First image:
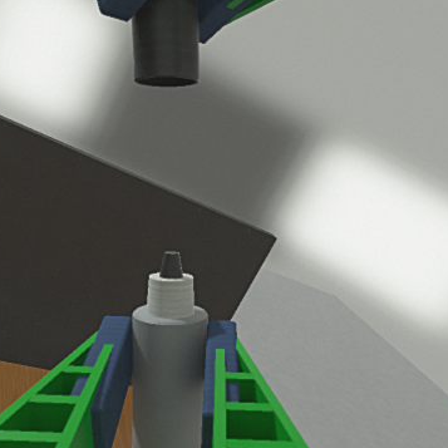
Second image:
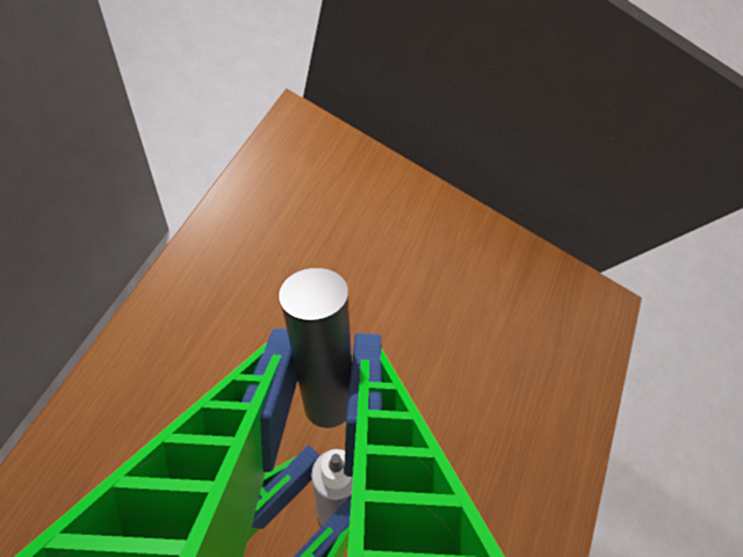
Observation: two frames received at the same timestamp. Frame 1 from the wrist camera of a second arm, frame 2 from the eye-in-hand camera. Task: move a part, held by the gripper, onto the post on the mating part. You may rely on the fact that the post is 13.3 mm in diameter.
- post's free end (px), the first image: [171, 252]
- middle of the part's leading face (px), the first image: [167, 82]
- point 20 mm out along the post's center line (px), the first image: [173, 177]
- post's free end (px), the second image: [335, 458]
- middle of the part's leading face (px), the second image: [329, 404]
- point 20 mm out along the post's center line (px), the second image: [335, 437]
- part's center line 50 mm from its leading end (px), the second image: [316, 307]
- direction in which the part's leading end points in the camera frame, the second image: [0.00, 0.69, 0.72]
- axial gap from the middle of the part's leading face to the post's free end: 44 mm
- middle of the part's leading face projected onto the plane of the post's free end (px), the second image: [331, 455]
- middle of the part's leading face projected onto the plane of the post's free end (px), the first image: [164, 252]
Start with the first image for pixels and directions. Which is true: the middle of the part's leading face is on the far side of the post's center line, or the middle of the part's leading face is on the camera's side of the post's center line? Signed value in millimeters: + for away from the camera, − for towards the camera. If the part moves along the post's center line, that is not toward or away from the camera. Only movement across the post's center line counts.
0
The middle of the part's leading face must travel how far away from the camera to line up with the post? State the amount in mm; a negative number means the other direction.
0
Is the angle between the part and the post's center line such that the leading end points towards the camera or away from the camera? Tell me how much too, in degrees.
0°
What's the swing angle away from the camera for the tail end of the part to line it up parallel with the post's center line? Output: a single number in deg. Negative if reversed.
0
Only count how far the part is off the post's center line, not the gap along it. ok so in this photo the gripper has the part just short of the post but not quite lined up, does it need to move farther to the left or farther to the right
farther to the right
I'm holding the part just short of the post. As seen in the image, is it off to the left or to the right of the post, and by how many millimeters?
To the left, 2 mm
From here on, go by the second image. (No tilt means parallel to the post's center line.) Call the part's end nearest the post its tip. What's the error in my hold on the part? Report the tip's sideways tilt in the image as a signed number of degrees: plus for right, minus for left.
2°
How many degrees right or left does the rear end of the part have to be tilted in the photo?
2° right.
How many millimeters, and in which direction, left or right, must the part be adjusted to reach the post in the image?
2 mm, right
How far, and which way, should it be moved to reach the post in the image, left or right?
2 mm right
